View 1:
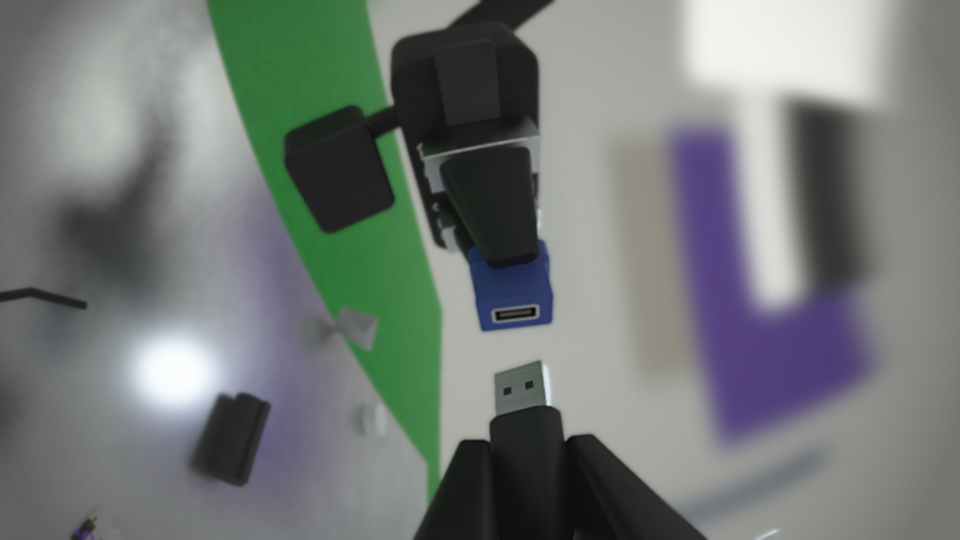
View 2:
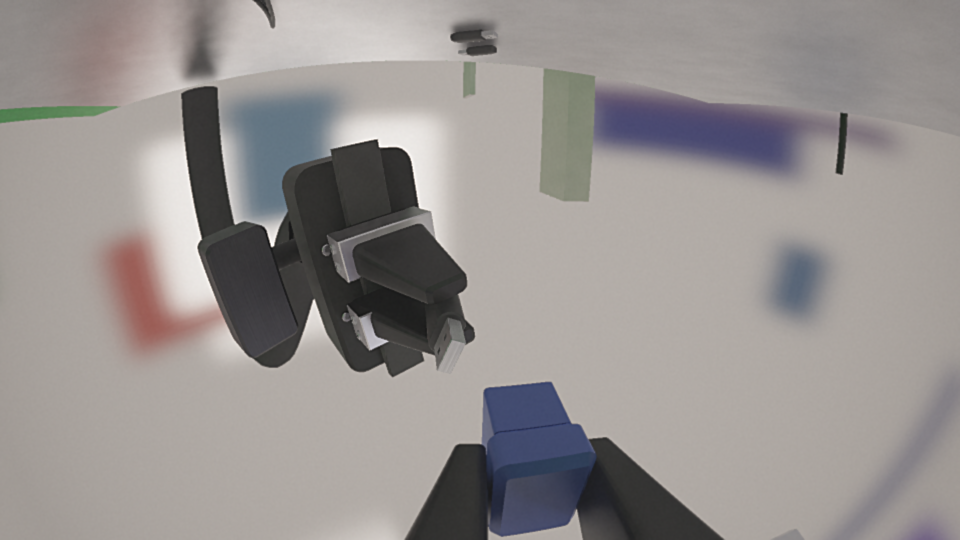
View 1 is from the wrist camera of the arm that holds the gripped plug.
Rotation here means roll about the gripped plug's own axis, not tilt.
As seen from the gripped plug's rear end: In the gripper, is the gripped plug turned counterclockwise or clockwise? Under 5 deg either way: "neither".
counterclockwise
